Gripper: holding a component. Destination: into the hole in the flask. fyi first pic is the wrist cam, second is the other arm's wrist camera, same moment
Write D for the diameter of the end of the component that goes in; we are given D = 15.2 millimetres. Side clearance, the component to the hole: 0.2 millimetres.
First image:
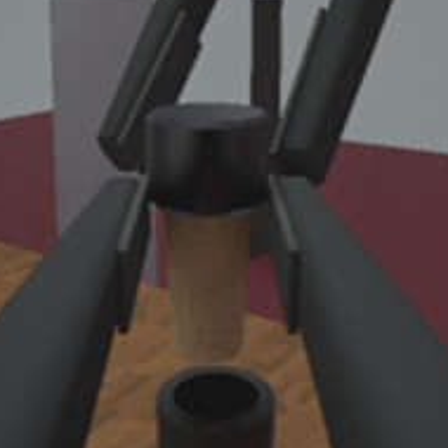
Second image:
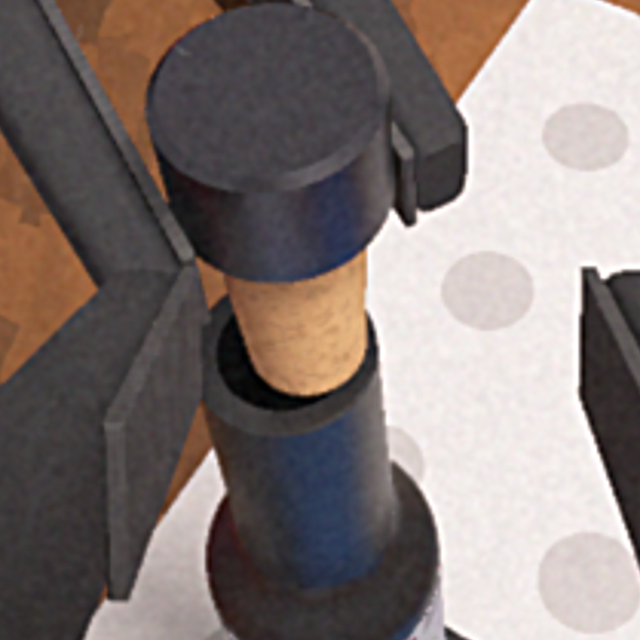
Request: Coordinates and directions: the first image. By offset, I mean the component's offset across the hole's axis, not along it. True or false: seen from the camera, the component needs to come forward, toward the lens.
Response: True
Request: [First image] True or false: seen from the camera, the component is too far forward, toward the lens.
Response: False
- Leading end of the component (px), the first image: (207, 347)
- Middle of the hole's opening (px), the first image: (215, 394)
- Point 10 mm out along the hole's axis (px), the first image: (216, 342)
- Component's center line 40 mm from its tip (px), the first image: (207, 131)
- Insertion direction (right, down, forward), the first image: [0.00, 0.99, 0.17]
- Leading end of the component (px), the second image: (308, 342)
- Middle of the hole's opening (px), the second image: (284, 349)
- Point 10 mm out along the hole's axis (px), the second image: (275, 302)
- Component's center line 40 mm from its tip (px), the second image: (269, 111)
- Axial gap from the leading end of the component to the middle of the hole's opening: 6.8 mm
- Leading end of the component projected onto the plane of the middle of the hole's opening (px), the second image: (313, 373)
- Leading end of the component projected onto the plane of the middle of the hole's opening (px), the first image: (207, 381)
